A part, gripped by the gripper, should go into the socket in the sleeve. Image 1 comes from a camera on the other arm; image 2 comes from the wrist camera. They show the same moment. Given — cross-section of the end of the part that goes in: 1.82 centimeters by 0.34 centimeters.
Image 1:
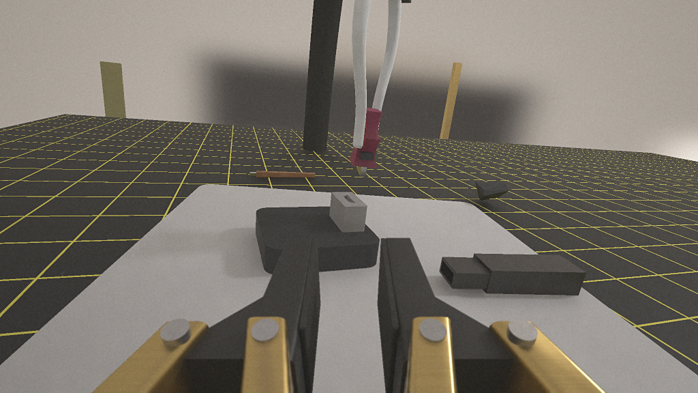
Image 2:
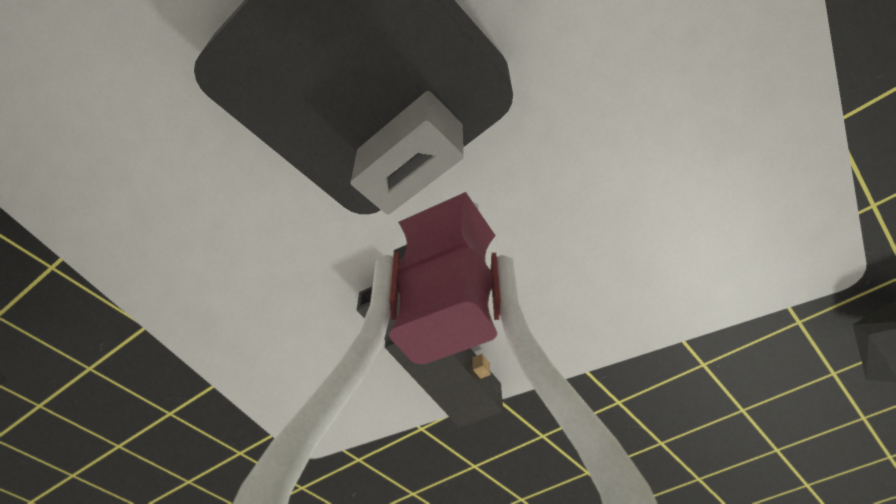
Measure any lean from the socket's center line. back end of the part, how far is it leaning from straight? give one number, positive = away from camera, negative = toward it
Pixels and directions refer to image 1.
-2°

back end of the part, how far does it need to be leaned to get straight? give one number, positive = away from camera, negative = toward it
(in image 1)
+2°

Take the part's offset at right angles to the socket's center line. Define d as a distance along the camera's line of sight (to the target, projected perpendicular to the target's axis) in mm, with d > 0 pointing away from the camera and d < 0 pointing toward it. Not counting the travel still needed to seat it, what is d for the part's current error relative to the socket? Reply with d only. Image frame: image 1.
11

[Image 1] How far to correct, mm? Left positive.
7 mm

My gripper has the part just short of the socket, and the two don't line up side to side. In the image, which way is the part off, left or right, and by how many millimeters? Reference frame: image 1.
Right, 7 mm

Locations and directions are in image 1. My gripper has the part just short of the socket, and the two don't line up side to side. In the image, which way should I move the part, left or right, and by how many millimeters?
Left, 7 mm
